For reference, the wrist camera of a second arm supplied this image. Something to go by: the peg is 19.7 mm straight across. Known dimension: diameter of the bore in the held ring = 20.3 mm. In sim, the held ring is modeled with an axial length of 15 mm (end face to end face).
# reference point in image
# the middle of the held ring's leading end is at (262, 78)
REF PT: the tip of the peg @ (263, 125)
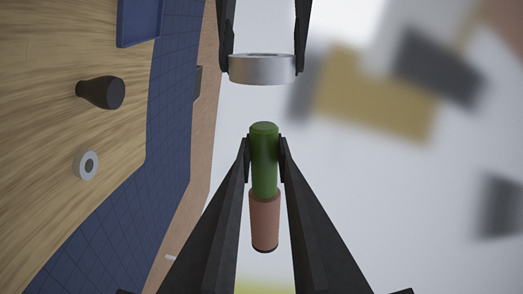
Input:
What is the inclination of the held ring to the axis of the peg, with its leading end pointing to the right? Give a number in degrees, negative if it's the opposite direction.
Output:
-1.1
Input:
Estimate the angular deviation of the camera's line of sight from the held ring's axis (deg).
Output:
79.3
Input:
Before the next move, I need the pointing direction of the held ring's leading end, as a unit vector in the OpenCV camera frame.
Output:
[0.00, 0.88, 0.47]
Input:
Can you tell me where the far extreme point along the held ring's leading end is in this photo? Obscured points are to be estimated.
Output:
(262, 73)
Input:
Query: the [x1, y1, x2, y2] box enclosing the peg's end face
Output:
[251, 120, 275, 130]
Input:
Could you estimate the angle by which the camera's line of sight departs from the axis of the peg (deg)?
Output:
67.5
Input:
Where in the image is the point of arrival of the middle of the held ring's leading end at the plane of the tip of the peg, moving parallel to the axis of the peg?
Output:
(262, 122)
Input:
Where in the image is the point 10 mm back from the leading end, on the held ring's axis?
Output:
(262, 63)
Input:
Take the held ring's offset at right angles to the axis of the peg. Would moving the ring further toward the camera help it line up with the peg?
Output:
Yes
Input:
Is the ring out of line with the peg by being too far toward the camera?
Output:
No
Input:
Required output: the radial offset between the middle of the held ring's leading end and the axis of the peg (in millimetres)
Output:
4
